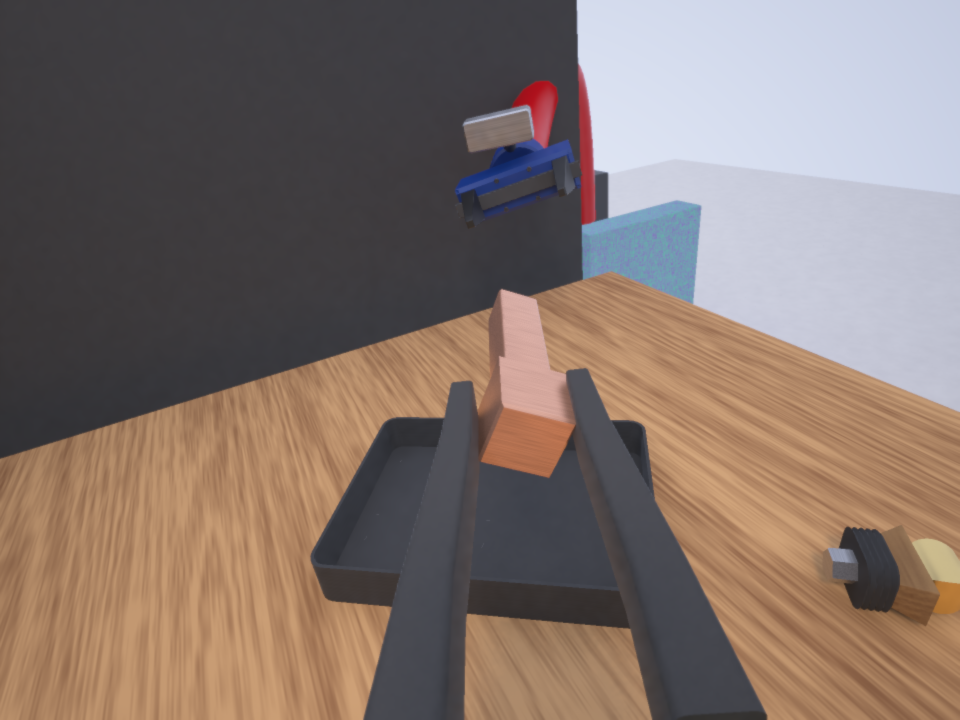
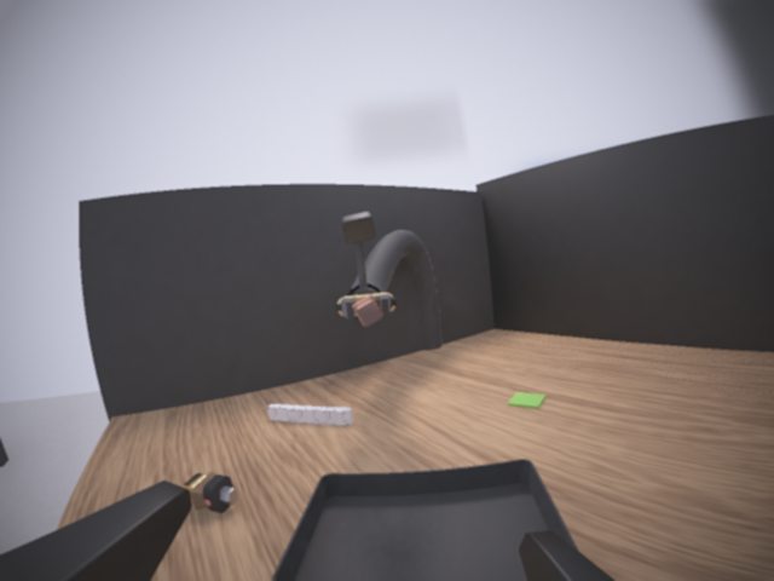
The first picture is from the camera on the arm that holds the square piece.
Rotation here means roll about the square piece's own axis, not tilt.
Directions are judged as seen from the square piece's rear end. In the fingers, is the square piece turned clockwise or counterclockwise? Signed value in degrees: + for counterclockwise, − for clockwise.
-25
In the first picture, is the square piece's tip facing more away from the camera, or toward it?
away
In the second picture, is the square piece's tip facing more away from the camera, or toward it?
toward
